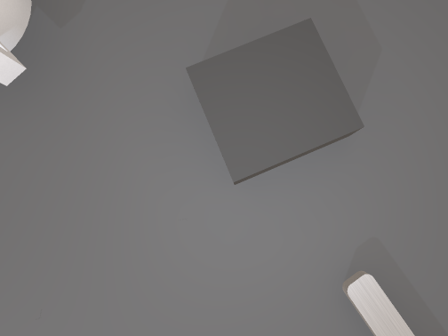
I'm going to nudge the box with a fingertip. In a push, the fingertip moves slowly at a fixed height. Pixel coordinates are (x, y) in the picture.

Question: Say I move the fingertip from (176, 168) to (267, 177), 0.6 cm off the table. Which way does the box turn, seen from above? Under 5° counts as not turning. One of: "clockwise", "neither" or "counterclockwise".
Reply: counterclockwise
